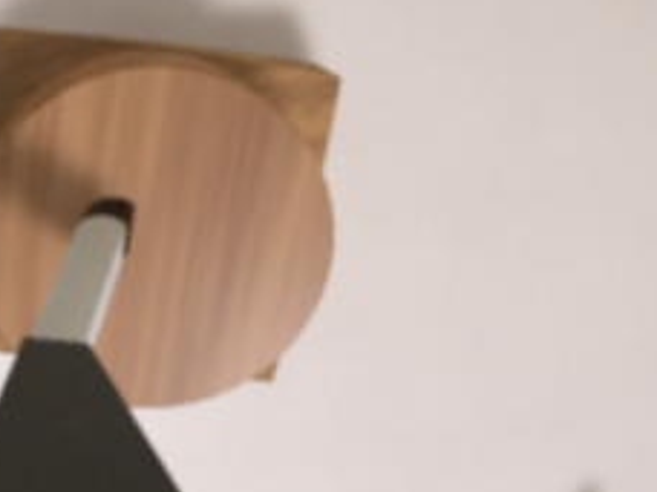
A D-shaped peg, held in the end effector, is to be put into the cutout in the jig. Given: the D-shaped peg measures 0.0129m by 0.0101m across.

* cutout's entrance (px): (113, 227)
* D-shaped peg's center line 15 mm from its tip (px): (89, 286)
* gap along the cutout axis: 4.9 mm
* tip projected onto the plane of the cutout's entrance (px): (104, 234)
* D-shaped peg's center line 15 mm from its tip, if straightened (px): (109, 268)
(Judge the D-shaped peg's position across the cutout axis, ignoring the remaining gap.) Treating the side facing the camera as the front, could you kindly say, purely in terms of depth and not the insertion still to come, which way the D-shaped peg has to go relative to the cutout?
Toward the front
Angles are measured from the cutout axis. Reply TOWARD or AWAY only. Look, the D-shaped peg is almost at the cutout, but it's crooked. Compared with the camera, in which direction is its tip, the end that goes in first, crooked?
TOWARD
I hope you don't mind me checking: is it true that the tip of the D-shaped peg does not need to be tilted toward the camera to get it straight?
Yes
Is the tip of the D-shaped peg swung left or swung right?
It's swung right.
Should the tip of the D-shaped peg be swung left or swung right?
It should be swung left.
